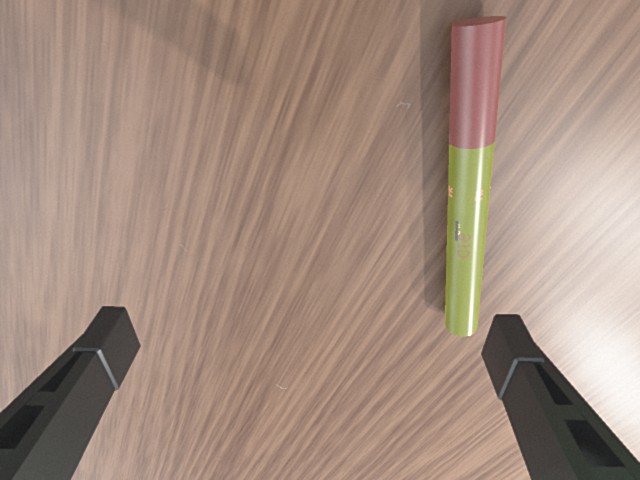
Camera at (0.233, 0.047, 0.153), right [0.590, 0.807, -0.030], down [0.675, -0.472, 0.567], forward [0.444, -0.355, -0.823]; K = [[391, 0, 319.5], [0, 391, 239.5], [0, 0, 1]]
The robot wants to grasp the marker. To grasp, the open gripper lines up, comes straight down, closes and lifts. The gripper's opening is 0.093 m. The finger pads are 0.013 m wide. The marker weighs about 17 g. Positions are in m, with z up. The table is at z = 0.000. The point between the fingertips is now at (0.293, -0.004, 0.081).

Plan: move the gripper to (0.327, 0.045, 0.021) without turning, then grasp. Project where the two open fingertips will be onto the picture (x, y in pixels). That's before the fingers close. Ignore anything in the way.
(349, 211) and (593, 214)

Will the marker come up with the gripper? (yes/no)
no

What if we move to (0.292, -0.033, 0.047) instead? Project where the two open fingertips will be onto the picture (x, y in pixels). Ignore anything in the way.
(119, 288) and (375, 293)

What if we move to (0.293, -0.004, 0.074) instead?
(145, 308) and (478, 314)
